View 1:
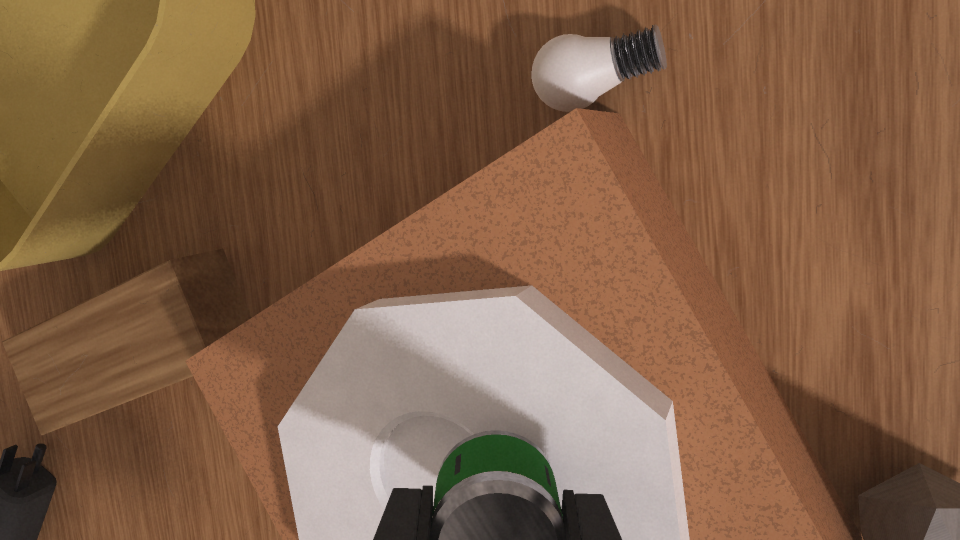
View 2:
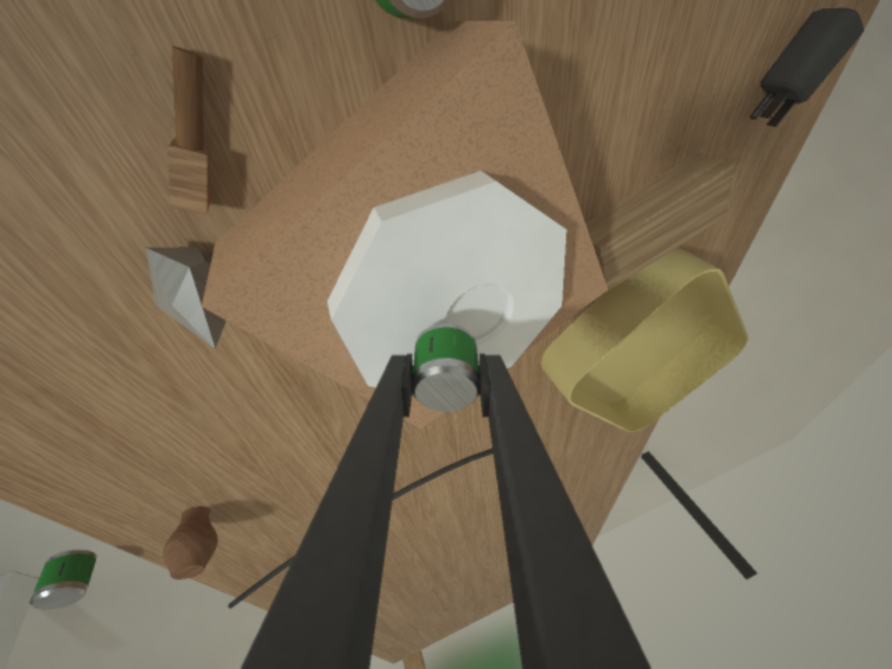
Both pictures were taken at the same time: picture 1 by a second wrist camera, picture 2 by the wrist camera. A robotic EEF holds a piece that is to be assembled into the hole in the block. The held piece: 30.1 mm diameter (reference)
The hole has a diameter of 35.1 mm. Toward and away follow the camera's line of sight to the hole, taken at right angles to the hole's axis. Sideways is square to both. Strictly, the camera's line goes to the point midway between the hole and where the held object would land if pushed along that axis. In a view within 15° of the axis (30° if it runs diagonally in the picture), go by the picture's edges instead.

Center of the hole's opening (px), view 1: [432, 479]
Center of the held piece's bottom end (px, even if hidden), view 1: [495, 482]
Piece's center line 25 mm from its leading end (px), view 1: [497, 534]
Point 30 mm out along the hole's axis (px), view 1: [379, 532]
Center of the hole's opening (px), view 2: [479, 317]
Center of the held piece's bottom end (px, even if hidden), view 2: [446, 344]
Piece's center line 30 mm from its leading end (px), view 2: [446, 391]
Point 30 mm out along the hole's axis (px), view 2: [507, 355]
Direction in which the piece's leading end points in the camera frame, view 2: [0.00, -0.66, 0.75]
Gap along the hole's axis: 7 mm
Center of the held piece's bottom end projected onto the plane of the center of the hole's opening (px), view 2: [441, 336]
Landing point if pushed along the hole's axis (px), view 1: [504, 471]

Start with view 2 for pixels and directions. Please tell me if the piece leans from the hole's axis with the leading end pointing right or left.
Right

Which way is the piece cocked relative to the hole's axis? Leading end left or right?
Right

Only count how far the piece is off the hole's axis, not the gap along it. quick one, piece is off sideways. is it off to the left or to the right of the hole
to the left

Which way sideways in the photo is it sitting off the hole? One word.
left

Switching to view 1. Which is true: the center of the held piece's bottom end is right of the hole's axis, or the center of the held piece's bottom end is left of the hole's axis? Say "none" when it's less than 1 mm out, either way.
Right

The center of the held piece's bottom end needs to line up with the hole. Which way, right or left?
Left

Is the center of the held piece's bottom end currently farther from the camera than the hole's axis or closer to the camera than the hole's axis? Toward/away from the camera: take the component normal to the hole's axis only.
Closer
